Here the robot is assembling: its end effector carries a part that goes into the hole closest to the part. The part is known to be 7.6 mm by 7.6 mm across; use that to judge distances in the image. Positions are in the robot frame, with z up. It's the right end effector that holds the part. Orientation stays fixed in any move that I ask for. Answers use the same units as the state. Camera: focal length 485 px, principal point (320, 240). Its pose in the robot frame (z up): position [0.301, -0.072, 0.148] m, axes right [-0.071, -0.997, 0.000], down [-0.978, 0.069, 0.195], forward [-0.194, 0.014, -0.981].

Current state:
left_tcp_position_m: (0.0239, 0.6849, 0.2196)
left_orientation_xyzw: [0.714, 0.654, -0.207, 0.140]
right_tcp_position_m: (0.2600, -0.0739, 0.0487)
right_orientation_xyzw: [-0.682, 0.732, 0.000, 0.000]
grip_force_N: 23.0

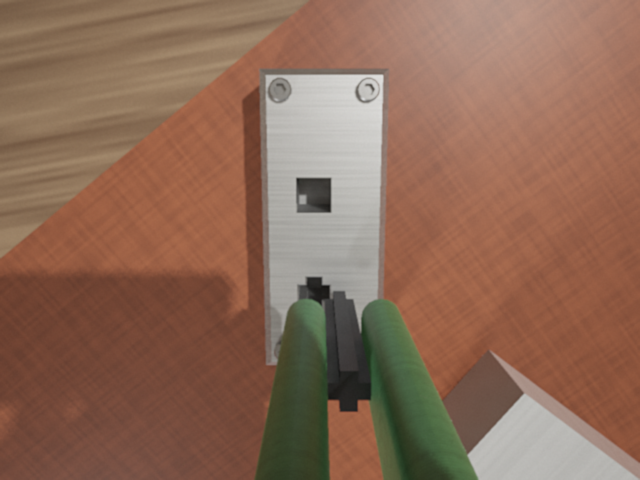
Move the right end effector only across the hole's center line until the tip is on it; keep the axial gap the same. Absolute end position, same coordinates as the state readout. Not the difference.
(0.2619, -0.0675, 0.0487)
